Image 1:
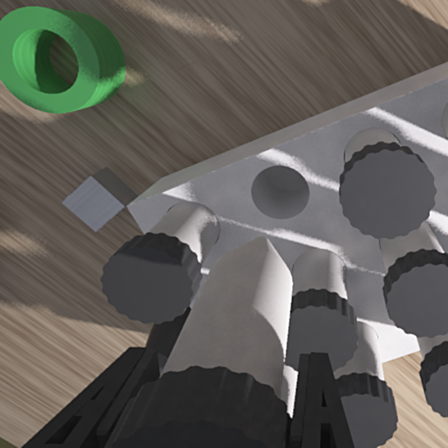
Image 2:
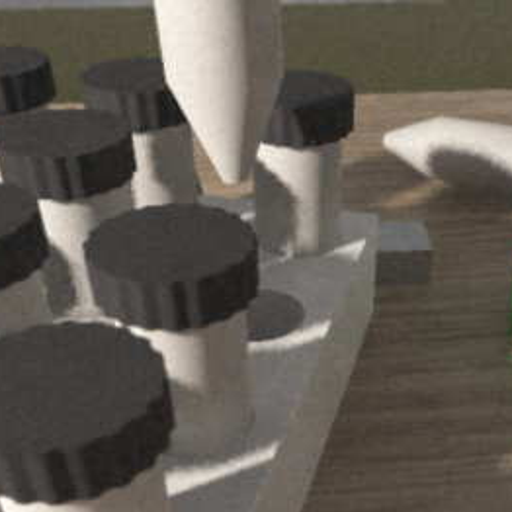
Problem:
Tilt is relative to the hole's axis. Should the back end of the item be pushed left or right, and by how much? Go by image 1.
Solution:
Left, 2°
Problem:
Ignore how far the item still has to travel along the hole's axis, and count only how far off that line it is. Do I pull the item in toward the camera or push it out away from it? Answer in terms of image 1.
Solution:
Pull it in toward the camera, 6 mm.
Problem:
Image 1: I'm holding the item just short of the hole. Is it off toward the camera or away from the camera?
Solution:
It's off away from the camera.
